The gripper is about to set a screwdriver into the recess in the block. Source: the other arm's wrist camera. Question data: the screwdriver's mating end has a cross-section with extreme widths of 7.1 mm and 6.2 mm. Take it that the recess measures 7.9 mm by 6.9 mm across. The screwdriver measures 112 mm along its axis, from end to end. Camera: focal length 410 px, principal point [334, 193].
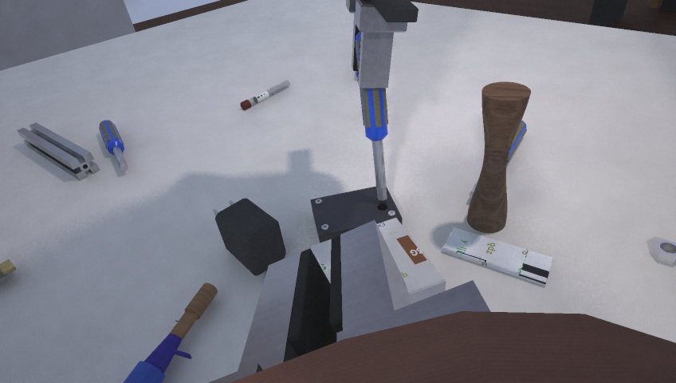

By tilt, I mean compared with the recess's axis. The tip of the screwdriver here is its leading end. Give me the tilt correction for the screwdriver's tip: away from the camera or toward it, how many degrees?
Away from the camera, 14°
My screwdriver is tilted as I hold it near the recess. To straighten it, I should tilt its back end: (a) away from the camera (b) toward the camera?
b
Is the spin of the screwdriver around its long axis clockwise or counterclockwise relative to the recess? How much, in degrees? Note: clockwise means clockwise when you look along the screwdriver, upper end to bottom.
Hard to tell from this view: somewhere between 30 deg clockwise and 6 deg counterclockwise. I'd look again from closer, or from another side.
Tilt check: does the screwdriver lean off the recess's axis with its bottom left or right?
right
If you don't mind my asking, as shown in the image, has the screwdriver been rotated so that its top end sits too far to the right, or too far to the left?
Its top end sits 2° too far to the left.
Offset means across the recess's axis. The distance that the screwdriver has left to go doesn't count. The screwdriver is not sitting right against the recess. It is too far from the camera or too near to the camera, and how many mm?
Too far from the camera, by 5.8 mm.
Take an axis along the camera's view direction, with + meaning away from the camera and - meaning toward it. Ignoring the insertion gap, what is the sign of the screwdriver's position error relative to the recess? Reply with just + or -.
+
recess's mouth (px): [382, 207]
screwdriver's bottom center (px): [382, 199]
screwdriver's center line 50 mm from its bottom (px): [376, 130]
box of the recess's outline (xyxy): [377, 203, 387, 210]
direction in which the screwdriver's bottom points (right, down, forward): [0.13, 0.91, 0.39]
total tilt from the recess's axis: 14 deg
